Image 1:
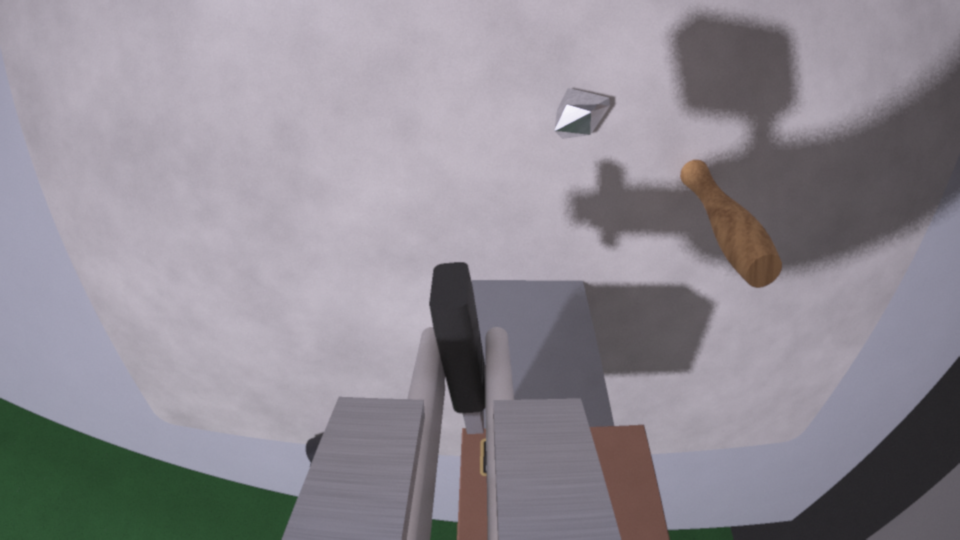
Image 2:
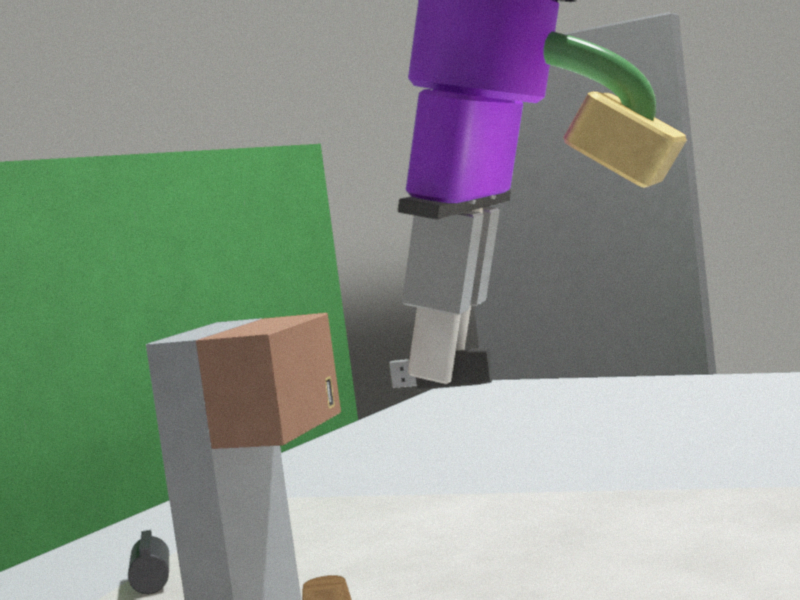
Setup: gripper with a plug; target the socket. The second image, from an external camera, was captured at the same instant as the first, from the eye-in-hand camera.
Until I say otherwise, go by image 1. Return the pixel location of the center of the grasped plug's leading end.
(475, 416)
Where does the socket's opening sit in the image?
(491, 457)
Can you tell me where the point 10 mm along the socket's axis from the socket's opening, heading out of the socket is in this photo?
(491, 440)
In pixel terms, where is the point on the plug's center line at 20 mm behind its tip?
(465, 368)
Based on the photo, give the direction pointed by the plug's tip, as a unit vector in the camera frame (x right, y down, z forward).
[0.11, 0.79, 0.60]
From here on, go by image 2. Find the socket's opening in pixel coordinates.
(329, 392)
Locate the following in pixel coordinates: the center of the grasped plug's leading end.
(391, 374)
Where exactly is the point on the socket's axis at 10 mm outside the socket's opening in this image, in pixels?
(349, 391)
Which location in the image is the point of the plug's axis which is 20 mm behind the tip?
(433, 370)
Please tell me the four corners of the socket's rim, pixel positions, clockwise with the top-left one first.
(325, 380), (330, 378), (333, 404), (329, 406)
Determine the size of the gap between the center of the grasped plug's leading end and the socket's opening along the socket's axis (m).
0.030
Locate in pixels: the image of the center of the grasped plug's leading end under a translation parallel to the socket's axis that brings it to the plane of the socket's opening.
(332, 378)
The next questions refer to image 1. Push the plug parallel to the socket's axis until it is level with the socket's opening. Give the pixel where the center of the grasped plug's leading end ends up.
(476, 471)
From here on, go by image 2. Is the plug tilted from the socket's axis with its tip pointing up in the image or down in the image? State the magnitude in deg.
1° down
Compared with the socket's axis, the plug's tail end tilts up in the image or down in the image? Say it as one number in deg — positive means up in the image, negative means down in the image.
1
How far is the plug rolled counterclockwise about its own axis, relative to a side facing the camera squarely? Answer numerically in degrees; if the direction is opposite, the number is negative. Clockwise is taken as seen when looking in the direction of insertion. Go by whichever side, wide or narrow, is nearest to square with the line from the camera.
10
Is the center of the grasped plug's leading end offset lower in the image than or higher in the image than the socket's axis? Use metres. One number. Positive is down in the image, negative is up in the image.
-0.006
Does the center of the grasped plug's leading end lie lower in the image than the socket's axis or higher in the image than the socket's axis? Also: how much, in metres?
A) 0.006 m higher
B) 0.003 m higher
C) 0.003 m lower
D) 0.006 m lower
A
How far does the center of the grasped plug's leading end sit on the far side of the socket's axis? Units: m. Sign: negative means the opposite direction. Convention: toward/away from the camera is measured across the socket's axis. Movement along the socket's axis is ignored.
0.004
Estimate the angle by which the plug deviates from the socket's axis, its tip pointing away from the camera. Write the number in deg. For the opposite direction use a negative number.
-6
